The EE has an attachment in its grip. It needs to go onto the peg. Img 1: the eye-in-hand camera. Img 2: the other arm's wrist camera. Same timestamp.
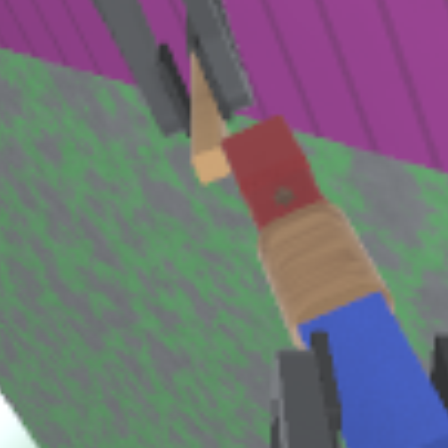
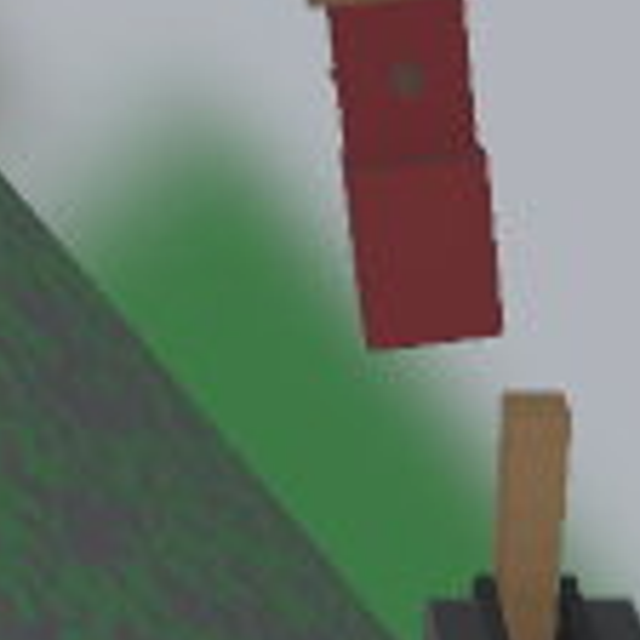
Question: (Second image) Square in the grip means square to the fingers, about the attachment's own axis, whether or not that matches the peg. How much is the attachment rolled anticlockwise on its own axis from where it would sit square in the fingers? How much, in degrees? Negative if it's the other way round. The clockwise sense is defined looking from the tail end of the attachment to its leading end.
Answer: +24
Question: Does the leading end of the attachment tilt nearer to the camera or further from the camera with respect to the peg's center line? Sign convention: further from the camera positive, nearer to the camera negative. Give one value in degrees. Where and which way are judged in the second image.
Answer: -4
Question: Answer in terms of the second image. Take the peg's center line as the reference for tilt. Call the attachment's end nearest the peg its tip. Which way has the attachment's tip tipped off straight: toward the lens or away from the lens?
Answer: Toward the lens, by 4°.
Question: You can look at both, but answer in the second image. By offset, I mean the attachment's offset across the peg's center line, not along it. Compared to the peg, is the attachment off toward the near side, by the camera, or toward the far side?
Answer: Toward the near side, 5 mm.
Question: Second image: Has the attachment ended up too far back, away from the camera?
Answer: No
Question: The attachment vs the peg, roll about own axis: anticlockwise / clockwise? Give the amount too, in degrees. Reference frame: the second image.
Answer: 0°
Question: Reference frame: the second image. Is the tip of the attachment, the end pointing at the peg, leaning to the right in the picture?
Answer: Yes
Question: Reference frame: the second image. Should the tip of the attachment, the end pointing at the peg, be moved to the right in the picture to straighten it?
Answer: No
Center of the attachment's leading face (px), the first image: x=261, y=153
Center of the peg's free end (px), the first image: x=211, y=166
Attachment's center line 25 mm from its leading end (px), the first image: x=293, y=219
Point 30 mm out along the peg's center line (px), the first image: x=213, y=239
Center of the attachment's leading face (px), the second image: x=429, y=325
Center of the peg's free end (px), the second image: x=536, y=404
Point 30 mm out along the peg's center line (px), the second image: x=556, y=103
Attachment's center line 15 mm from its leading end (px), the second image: x=412, y=169
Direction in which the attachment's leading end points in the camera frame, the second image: [0.13, 0.96, 0.26]
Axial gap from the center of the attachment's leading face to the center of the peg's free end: 9 mm
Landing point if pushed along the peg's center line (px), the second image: x=425, y=416
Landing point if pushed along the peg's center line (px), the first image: x=259, y=133
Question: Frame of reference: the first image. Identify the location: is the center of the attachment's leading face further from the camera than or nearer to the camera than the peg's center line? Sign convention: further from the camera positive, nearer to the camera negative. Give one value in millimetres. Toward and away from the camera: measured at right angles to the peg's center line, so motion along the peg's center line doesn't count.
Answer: -6
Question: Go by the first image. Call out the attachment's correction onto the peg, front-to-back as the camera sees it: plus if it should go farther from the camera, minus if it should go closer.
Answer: +6 mm
